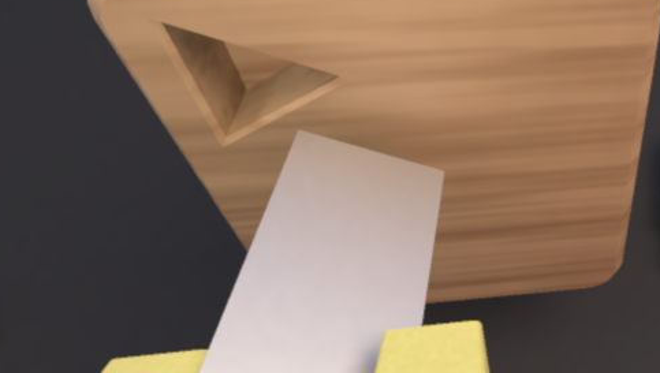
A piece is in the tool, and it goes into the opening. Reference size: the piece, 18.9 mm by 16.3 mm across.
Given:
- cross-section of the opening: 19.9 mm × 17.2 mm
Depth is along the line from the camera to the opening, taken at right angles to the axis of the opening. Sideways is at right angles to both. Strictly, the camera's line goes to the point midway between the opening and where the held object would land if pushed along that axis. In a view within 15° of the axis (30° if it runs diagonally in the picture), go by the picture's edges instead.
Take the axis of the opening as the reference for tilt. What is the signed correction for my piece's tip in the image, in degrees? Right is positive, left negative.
-4°

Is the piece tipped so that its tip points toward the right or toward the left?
Its tip points toward the right.

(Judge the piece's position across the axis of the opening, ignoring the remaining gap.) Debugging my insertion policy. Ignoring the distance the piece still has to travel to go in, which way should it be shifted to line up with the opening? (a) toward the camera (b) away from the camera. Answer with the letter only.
a

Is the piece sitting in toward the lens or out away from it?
out

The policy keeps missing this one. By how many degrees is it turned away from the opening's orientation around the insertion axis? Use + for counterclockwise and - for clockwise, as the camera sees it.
2°

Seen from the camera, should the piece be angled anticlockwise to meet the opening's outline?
No

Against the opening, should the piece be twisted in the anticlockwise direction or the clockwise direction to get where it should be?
clockwise

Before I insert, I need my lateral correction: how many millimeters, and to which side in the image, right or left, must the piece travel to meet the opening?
17 mm, left

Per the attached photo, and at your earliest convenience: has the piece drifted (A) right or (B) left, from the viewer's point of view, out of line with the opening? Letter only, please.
A

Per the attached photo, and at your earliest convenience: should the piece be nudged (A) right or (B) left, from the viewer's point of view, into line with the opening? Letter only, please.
B
